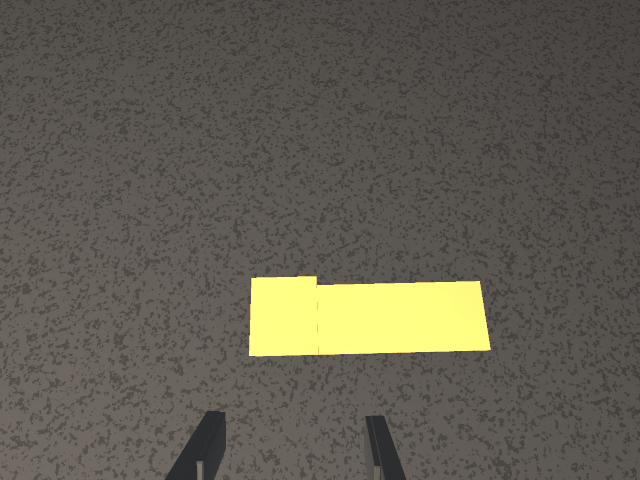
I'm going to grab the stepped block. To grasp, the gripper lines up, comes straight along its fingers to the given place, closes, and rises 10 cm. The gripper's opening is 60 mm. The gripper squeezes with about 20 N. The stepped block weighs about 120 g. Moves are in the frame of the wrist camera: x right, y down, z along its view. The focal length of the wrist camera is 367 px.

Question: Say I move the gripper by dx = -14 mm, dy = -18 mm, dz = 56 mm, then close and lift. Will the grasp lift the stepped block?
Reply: Yes
